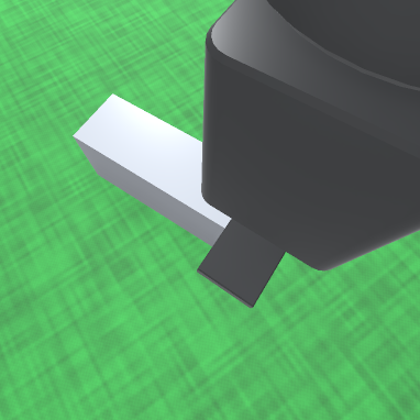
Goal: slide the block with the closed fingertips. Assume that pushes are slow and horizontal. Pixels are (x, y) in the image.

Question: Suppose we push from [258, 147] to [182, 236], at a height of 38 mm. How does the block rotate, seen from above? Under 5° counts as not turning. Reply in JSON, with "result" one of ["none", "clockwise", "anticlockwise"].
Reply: {"result": "clockwise"}
